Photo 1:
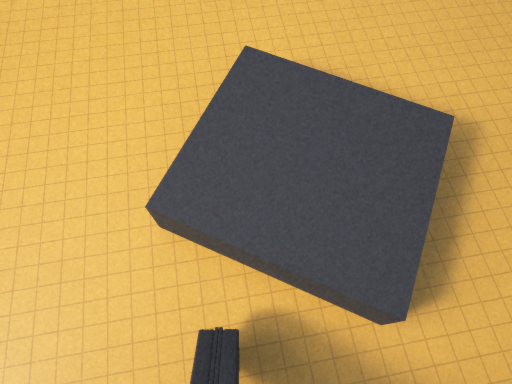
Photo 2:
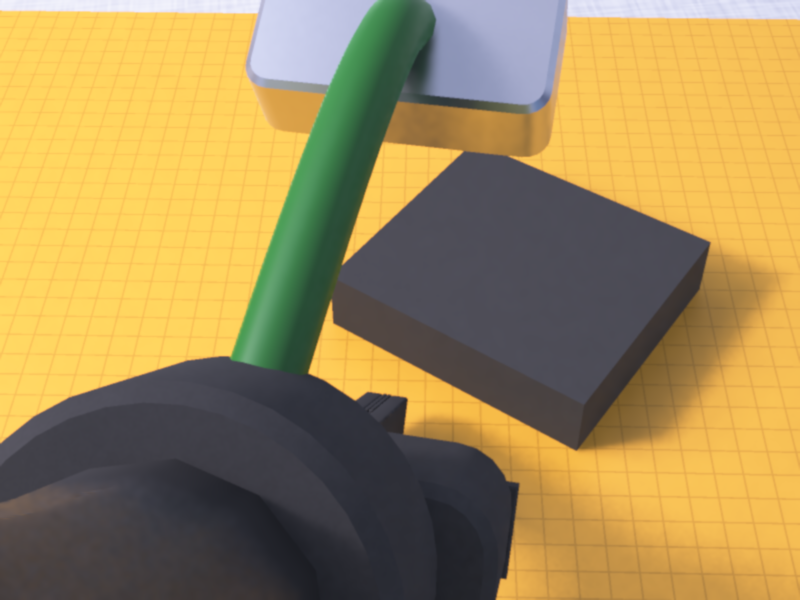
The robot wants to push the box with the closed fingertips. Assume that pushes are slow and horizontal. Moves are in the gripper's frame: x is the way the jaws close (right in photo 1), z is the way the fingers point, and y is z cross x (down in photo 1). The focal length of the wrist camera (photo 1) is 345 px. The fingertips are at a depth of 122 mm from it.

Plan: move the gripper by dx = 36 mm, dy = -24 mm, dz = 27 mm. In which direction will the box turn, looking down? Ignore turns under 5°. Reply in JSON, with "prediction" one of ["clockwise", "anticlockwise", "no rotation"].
{"prediction": "anticlockwise"}

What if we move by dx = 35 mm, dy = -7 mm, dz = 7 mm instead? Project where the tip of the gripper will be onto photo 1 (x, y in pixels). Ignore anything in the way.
[315, 313]
